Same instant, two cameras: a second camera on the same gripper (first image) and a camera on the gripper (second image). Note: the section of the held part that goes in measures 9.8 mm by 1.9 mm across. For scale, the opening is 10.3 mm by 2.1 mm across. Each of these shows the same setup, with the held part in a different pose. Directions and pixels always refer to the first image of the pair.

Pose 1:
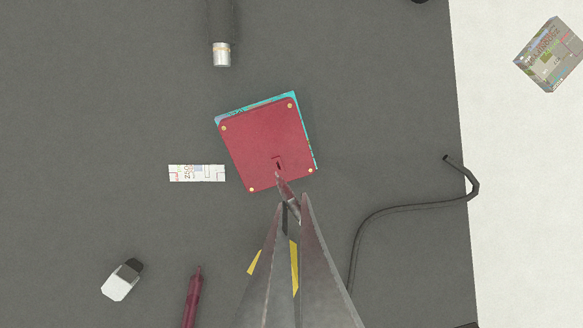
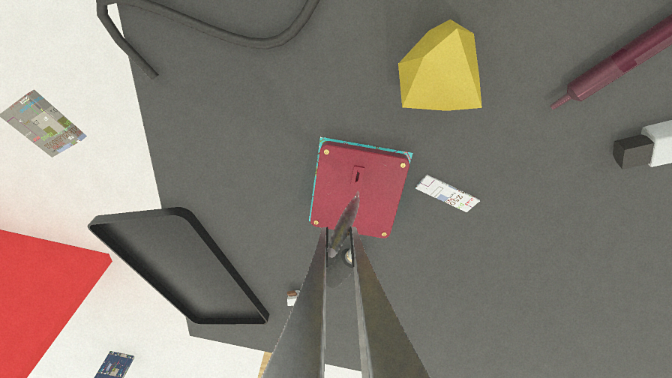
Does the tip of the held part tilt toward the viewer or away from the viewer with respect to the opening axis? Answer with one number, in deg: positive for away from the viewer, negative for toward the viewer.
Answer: +2.2

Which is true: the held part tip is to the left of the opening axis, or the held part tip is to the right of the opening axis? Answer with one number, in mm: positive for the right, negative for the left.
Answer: -2.4

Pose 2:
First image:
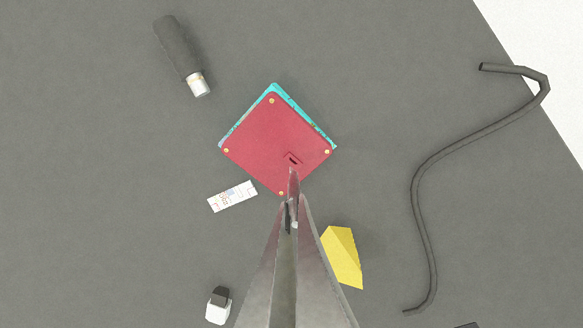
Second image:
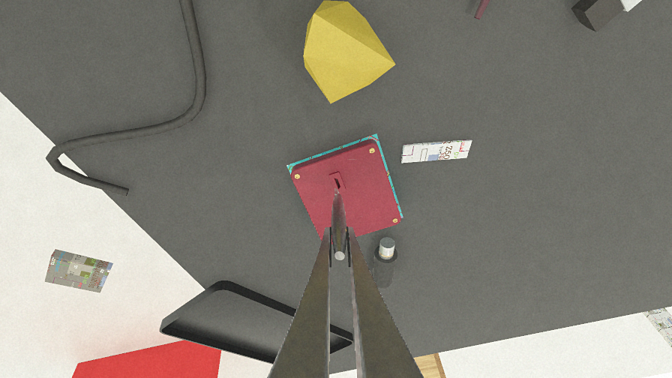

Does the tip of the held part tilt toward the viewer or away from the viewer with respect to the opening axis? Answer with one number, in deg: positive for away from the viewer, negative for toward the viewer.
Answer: 0.0

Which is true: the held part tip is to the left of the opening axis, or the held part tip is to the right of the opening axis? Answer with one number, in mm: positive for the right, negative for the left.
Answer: +0.1

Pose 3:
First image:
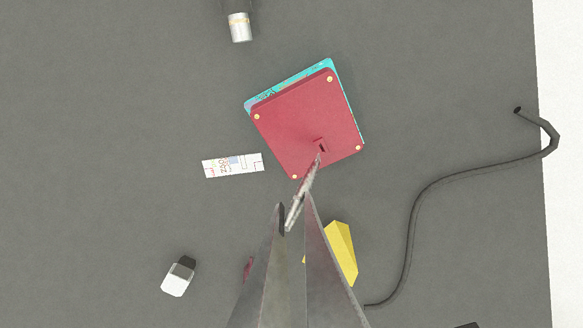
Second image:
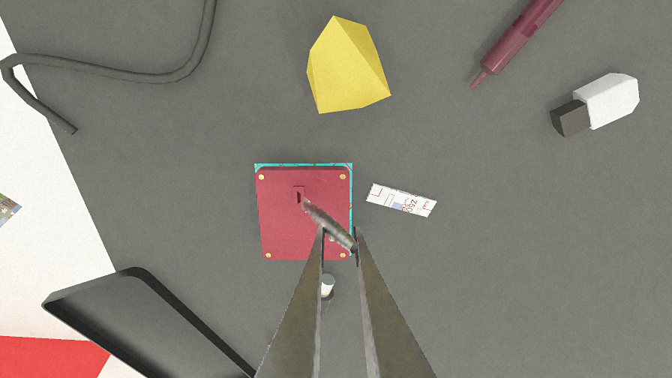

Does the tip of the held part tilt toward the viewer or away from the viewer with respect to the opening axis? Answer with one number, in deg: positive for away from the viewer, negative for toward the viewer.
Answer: -0.9

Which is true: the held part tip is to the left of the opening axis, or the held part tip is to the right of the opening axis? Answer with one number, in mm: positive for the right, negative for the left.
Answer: -4.2
